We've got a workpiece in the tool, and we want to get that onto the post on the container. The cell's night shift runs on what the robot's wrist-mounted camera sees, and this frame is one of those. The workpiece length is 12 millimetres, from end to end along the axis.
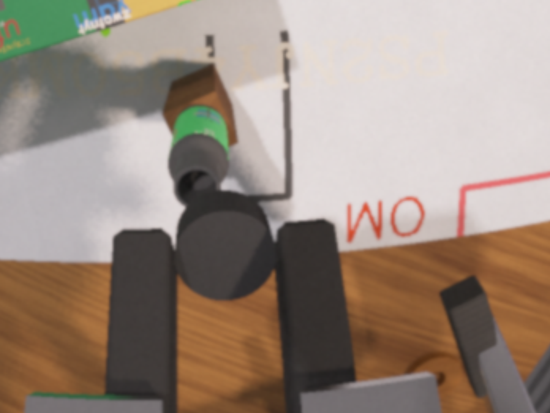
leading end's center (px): (223,232)
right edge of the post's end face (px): (221,188)
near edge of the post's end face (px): (196,165)
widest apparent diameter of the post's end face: 48 px
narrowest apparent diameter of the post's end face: 44 px
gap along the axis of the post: 41 mm
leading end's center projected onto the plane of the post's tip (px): (220,167)
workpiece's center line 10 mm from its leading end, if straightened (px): (223,254)
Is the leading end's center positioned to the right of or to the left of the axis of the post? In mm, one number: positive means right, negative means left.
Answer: +6
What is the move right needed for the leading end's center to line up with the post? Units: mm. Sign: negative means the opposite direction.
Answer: -6
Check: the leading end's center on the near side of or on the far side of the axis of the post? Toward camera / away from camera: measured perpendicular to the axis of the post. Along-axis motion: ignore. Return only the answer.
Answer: near side
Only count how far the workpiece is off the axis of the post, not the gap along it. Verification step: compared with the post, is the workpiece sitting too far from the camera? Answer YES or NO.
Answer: NO
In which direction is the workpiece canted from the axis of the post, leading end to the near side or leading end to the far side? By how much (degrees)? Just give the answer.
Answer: 1 degree to the far side
